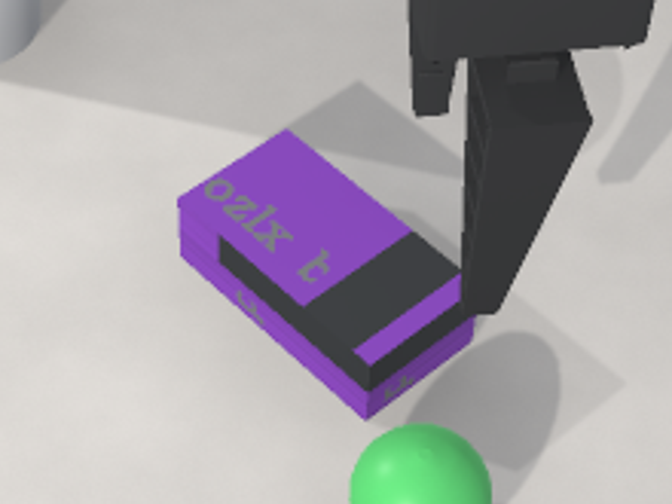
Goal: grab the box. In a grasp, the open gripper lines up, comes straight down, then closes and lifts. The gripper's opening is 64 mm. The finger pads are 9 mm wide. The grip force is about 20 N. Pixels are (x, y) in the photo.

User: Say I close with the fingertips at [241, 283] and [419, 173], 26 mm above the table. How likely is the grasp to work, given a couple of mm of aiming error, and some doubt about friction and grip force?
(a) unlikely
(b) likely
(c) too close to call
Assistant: c
